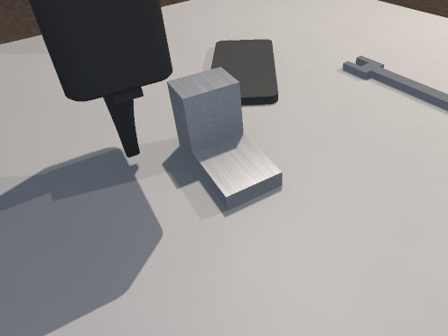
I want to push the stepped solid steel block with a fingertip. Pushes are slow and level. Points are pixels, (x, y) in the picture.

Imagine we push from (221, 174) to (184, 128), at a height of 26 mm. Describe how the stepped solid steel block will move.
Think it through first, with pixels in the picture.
In the picture, it goes mostly up.
The center of mass is at (215, 129).
The push's line passes left of the center of mass.
Pushing up, left of the center of mass, turns it clockwise.
Answer: It slides, and turns clockwise by about 40° (seen from above).
